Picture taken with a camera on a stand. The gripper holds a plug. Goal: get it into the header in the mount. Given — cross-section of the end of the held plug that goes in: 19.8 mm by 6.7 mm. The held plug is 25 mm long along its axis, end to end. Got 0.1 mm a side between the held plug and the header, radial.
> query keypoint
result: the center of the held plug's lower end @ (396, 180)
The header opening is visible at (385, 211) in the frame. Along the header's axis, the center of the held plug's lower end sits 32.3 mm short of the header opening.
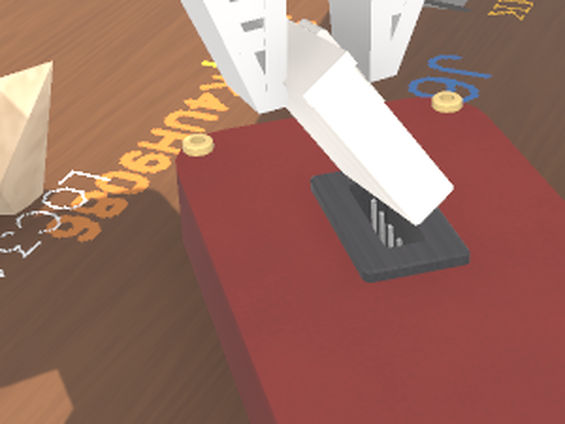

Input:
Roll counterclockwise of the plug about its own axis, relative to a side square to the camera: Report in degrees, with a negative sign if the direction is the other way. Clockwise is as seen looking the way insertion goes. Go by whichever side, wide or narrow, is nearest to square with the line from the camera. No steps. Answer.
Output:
9
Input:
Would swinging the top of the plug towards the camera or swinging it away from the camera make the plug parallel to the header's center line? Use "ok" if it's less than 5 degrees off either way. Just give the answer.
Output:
Away
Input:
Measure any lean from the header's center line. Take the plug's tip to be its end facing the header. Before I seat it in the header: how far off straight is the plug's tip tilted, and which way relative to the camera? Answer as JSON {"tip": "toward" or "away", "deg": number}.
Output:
{"tip": "away", "deg": 11}
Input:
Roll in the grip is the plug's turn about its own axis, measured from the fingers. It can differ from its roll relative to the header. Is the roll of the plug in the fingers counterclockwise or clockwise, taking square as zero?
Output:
Clockwise
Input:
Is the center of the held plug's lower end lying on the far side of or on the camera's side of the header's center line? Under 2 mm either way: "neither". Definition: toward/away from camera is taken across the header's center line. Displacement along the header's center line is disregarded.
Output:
Camera's side
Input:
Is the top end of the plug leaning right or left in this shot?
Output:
Left.
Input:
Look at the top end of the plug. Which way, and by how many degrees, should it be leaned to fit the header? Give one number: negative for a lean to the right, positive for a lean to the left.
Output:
-31°
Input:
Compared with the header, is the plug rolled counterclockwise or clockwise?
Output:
Counterclockwise
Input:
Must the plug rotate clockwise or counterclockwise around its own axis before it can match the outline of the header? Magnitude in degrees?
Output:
12 degrees clockwise
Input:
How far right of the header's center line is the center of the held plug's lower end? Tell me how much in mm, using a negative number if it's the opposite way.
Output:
2
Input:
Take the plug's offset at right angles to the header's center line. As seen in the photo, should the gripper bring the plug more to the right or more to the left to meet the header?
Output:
It should bring it more to the left.
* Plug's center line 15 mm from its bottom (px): (330, 102)
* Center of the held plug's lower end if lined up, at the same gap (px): (380, 35)
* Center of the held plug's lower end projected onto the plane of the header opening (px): (401, 386)
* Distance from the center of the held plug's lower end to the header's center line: 44 mm
